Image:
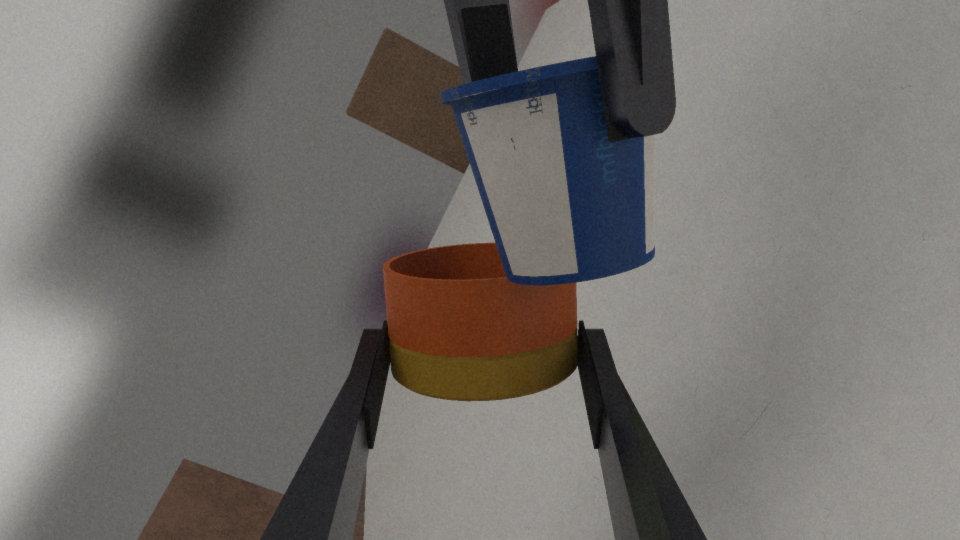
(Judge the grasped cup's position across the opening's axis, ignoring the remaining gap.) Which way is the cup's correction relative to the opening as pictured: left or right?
Left
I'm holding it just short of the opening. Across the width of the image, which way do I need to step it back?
To the left.
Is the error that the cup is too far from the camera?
No
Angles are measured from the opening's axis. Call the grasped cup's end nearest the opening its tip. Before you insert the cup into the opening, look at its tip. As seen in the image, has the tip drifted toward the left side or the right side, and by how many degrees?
The right side, 8 degrees
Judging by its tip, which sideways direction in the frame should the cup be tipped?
Left
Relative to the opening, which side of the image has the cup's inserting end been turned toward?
Right
